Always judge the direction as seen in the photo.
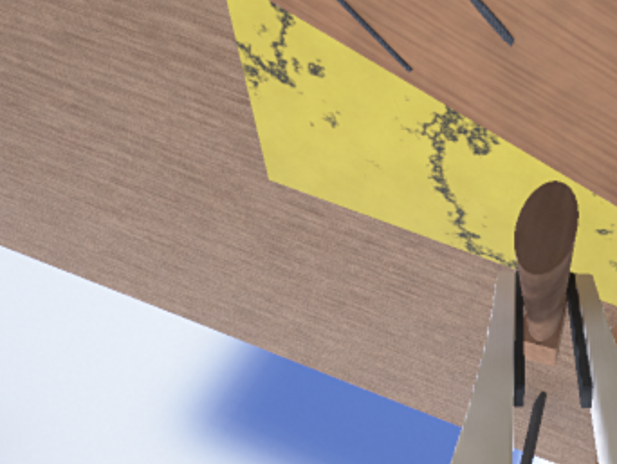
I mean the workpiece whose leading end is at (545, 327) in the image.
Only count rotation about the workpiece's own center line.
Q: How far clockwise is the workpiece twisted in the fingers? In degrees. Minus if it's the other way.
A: +15
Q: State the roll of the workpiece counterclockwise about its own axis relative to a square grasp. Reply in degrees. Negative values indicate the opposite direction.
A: -15
